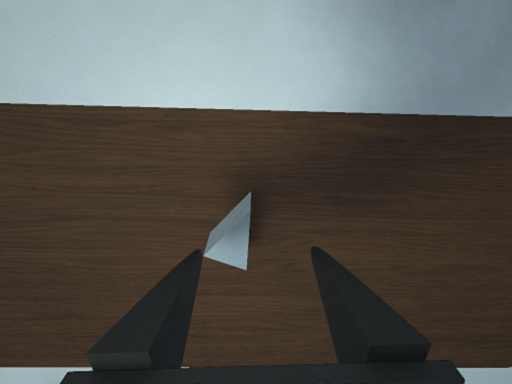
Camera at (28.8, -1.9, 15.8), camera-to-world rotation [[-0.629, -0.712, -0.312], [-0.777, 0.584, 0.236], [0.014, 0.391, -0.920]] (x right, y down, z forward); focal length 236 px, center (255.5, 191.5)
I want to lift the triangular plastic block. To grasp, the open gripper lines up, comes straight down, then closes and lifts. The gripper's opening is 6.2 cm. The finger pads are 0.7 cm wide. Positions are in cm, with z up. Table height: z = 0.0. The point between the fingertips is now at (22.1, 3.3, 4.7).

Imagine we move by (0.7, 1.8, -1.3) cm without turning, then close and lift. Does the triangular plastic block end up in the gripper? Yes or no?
No
